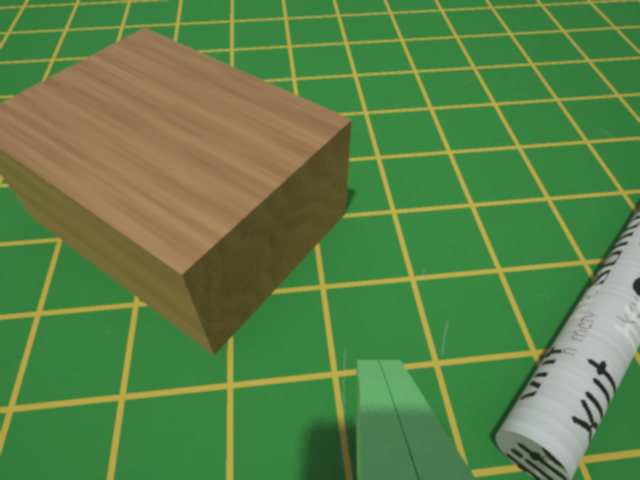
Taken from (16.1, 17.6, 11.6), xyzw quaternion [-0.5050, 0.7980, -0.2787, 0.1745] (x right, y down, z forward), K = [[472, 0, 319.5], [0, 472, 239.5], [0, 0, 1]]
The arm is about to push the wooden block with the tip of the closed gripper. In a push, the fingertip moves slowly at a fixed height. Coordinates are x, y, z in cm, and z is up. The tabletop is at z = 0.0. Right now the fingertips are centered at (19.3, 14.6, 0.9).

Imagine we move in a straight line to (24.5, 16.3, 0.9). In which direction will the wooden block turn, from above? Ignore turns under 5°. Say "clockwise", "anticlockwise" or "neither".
neither
